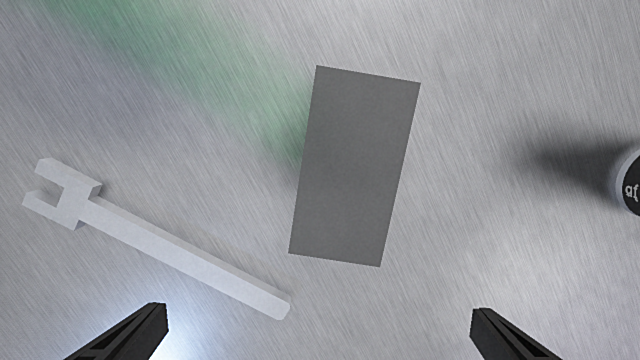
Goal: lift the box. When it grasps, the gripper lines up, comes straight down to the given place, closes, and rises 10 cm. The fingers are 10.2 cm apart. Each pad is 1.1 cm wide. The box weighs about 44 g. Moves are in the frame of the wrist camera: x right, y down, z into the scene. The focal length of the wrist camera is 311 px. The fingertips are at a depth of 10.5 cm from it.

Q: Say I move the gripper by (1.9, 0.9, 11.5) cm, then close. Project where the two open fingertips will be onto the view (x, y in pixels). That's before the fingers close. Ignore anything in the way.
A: (275, 257) and (418, 259)

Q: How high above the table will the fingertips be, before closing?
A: 0.8 cm

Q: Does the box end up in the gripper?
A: No

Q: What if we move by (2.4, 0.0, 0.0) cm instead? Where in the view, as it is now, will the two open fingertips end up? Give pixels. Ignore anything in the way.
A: (239, 316) and (542, 321)

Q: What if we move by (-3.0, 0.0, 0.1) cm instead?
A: (81, 316) and (381, 321)

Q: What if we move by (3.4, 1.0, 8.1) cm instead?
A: (291, 274) and (461, 276)

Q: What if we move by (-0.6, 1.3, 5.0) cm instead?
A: (204, 298) and (409, 301)

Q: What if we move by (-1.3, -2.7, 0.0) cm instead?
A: (131, 237) and (433, 242)

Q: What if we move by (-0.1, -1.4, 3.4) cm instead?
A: (202, 252) and (430, 255)

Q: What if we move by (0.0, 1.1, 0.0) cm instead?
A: (168, 349) and (470, 354)
